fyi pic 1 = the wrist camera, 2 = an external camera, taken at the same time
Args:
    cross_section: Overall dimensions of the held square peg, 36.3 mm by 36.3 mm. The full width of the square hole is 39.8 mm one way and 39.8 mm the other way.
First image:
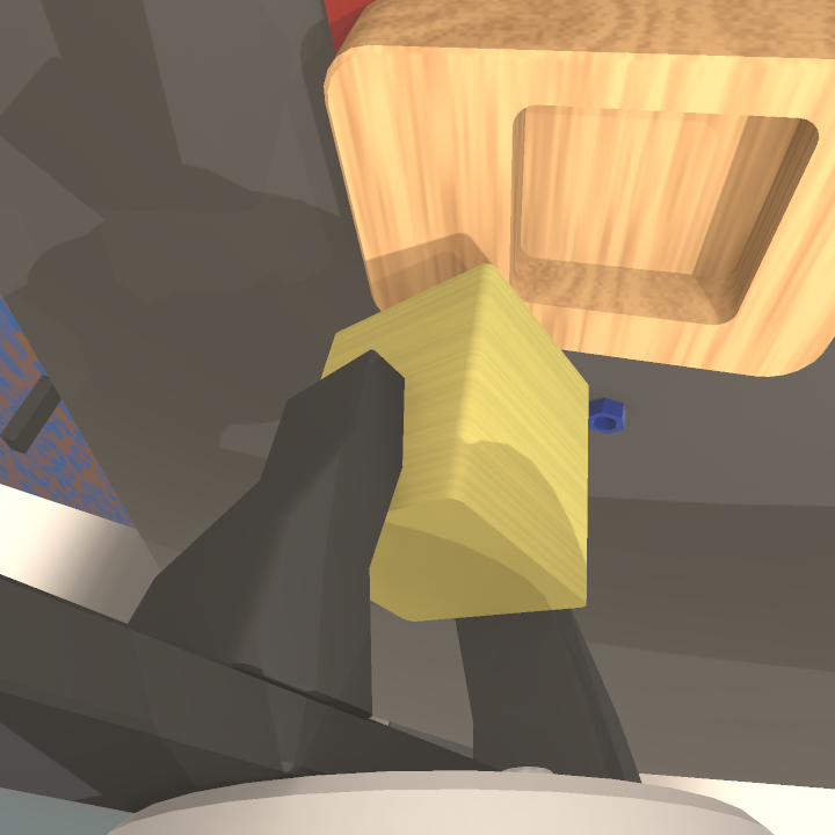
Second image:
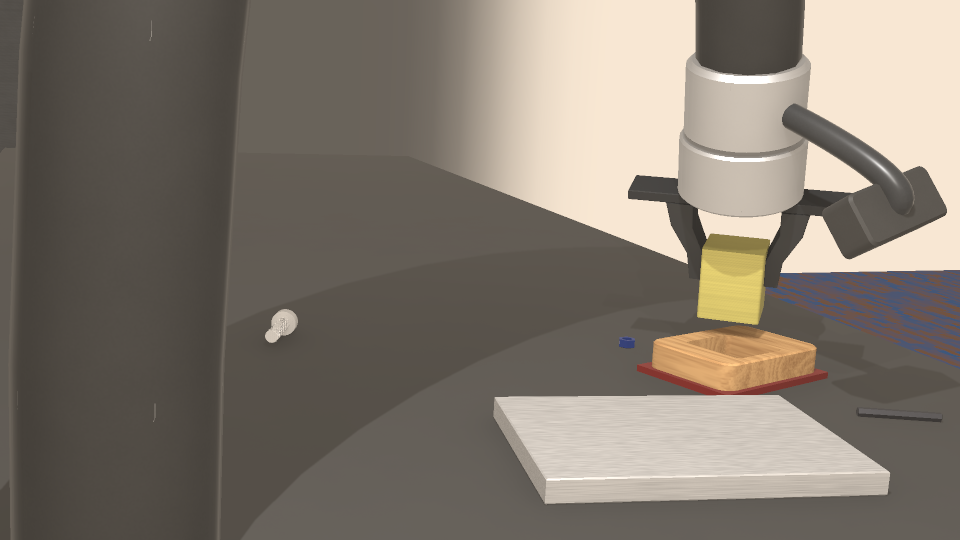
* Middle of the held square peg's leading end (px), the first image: (461, 362)
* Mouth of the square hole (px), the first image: (634, 229)
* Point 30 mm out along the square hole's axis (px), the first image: (615, 380)
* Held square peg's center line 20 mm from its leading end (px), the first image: (447, 448)
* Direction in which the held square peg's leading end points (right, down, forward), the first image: [0.16, -0.80, 0.57]
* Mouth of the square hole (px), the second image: (733, 345)
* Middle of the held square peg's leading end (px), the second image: (730, 311)
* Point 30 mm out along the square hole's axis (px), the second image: (738, 295)
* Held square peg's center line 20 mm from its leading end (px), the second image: (733, 280)
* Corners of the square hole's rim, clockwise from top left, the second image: (684, 342), (728, 334), (783, 349), (739, 358)
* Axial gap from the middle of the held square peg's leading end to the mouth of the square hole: 12 mm
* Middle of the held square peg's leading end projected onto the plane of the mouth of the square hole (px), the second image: (728, 331)
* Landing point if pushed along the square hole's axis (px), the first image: (475, 314)
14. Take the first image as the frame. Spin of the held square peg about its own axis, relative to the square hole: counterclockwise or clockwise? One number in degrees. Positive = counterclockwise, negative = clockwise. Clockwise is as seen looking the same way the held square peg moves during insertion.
32.6
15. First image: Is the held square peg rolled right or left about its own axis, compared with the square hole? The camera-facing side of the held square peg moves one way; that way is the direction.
Left
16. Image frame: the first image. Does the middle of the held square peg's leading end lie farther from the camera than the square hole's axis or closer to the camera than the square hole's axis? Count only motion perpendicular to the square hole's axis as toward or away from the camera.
Farther
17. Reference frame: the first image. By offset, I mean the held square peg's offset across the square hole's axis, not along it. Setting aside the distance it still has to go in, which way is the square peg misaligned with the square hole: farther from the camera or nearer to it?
Farther
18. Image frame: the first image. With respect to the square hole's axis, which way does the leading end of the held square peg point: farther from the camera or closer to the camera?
Farther
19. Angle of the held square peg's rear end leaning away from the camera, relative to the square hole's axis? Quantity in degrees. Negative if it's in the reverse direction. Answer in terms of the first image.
-4.6
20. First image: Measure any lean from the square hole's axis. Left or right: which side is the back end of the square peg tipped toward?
Right
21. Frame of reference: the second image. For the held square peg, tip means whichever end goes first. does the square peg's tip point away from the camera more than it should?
yes
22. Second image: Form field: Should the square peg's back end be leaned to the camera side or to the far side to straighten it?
The back end should be leaned 7.2° to the far side.
